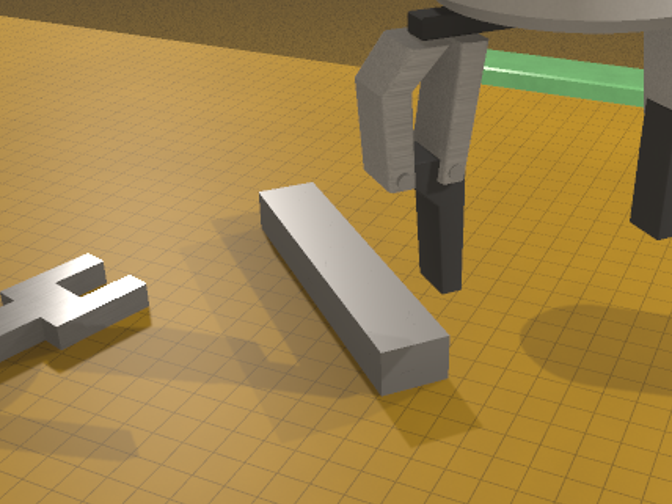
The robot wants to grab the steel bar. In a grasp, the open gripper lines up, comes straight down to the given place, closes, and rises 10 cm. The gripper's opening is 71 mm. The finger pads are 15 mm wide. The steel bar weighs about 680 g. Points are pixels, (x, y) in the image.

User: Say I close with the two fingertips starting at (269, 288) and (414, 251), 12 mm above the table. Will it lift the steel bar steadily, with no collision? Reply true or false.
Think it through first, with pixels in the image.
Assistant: Way in: clear.
The fingers overlap it by 8 mm from their tips.
Width at the pads: 29 mm
Once gripped, the pads press on it head-on.
Weight: about 680 g
Center of mass: (342, 274), 1 mm horizontally from the middle of where it's gripped
The pads can hold that.
Answer: true
